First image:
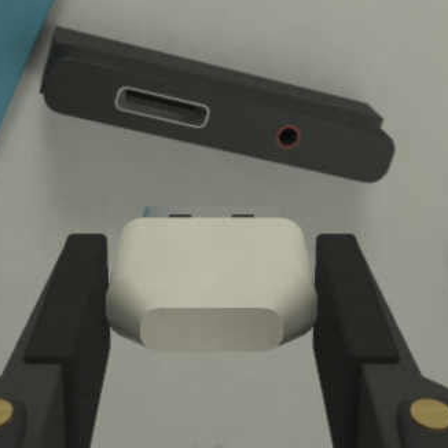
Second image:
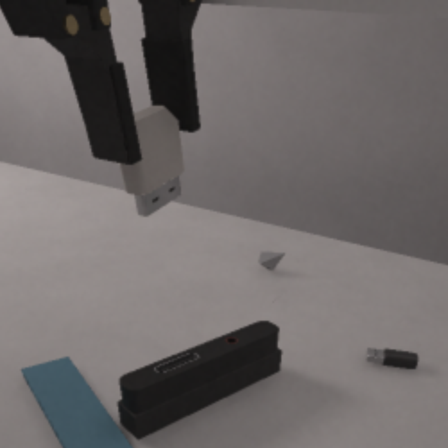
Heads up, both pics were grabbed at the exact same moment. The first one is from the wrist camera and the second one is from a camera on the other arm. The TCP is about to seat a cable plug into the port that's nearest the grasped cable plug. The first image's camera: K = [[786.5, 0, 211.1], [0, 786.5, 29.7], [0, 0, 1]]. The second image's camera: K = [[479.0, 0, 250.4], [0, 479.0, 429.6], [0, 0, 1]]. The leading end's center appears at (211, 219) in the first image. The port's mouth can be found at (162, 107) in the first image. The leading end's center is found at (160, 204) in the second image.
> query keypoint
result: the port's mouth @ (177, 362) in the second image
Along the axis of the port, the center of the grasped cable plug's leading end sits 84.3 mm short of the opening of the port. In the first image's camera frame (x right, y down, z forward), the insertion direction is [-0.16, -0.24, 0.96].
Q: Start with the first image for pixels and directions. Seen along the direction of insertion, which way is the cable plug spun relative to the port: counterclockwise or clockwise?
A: It's spun counterclockwise.
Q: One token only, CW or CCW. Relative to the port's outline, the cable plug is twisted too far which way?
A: CCW
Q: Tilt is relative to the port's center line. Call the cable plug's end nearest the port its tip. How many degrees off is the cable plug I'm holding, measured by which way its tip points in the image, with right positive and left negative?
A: 9°
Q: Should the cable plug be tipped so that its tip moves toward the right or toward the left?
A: Its tip should move toward the left.
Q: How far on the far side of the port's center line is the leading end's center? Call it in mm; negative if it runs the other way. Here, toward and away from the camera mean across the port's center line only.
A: -5.1
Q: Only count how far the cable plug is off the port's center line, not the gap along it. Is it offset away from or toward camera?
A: Toward
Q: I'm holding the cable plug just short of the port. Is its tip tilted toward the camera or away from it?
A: Away from the camera.
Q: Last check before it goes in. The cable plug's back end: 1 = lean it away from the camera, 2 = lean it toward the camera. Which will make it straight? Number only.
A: 1
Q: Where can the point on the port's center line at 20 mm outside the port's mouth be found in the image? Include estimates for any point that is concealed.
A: (169, 131)
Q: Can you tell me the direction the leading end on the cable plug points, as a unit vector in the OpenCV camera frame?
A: [0.00, -0.23, 0.97]
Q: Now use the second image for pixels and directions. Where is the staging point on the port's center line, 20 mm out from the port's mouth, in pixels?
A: (175, 331)
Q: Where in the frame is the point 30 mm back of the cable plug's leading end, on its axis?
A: (147, 131)
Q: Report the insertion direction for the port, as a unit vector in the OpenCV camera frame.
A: [-0.05, 0.76, 0.65]
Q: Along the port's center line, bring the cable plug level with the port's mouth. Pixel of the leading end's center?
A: (170, 358)
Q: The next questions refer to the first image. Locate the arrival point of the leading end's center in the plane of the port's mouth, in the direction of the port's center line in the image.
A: (167, 89)
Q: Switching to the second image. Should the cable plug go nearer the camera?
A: Yes
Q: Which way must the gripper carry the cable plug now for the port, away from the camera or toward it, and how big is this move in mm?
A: Toward the camera, 4.7 mm.
